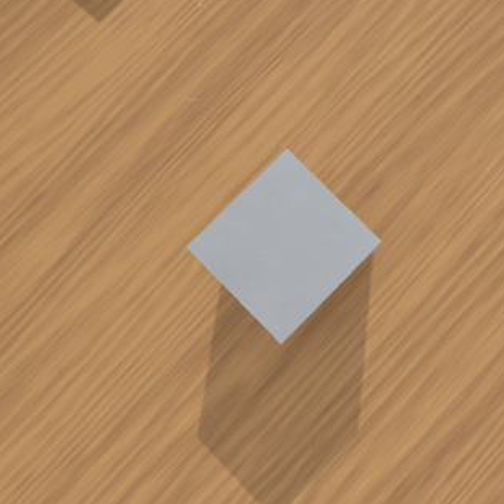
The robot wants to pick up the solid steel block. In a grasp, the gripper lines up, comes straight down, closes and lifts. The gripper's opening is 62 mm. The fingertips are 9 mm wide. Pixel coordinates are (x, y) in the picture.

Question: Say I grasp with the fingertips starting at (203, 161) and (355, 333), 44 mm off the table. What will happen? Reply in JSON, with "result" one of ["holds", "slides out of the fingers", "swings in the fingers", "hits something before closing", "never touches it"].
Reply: {"result": "holds"}
